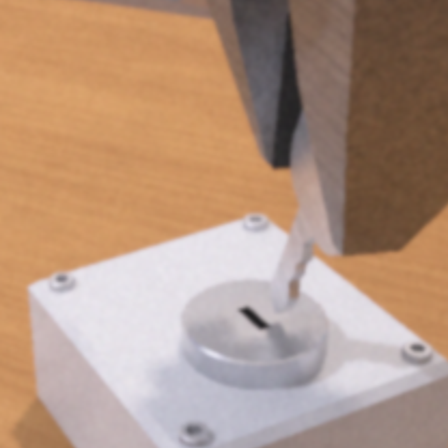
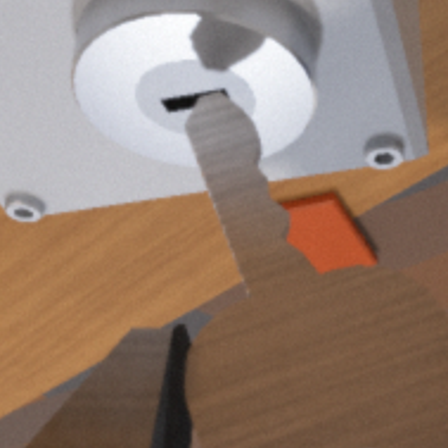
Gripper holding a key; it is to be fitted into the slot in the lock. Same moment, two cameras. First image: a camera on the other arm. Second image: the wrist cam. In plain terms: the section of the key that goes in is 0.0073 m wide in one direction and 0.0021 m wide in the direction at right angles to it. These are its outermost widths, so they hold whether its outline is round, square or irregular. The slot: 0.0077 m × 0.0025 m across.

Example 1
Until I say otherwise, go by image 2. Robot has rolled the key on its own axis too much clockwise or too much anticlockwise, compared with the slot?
clockwise
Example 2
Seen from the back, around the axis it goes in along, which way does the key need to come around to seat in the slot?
Counterclockwise
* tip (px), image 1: [278, 308]
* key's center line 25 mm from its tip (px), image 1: [313, 219]
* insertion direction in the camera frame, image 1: [0.06, 0.86, 0.51]
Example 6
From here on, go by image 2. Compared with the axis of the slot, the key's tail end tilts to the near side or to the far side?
near side
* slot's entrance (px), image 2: [196, 100]
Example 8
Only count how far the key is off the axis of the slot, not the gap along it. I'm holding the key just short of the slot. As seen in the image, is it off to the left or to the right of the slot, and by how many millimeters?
To the right, 2 mm
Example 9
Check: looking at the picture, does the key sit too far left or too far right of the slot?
Too far right
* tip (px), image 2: [211, 101]
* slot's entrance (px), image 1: [254, 318]
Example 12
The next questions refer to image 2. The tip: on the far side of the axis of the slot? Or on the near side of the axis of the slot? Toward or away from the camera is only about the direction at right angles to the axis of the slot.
near side
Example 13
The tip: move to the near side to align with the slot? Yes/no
no
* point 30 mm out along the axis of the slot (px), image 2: [180, 351]
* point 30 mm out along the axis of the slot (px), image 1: [258, 176]
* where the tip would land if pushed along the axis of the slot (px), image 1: [277, 322]
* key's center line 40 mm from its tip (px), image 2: [347, 432]
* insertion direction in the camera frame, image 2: [-0.02, -0.91, 0.41]
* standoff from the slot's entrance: 0.003 m
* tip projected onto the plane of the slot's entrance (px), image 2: [212, 78]
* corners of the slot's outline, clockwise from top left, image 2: [159, 99], [224, 87], [232, 101], [168, 112]
